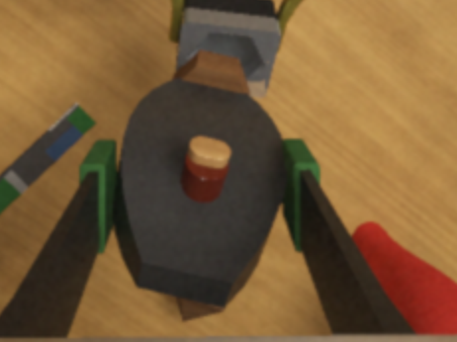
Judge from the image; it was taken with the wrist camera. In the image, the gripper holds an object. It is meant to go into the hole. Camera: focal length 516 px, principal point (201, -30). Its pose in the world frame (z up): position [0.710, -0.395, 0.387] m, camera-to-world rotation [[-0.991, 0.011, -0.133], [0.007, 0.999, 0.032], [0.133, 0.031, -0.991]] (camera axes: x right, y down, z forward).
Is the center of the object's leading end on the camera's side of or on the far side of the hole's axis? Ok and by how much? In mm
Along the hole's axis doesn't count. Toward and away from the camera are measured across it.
1 mm to the camera's side
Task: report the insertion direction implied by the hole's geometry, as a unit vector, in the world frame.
[-0.14, -0.47, -0.87]
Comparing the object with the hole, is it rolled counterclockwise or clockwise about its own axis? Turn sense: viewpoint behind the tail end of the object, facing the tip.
Clockwise
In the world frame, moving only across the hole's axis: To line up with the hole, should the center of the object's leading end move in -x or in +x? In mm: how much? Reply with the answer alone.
5 mm -x
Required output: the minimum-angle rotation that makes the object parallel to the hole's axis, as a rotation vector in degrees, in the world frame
[-5, -4, 3]
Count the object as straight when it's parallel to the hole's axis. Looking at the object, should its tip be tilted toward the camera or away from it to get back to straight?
toward
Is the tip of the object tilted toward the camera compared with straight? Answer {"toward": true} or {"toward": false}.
{"toward": false}
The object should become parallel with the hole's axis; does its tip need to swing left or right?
Left
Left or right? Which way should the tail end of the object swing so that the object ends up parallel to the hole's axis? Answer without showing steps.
Right
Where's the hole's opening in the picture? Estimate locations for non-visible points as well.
(225, 61)
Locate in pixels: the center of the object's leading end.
(212, 79)
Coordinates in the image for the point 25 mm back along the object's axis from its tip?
(206, 124)
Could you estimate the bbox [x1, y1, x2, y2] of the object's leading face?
[177, 50, 247, 107]
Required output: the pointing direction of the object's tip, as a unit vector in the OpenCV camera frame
[0.10, -0.41, 0.90]
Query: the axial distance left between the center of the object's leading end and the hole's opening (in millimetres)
12
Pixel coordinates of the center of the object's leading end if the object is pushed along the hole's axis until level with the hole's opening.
(212, 59)
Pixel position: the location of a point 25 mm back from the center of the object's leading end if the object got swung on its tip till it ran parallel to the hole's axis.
(212, 129)
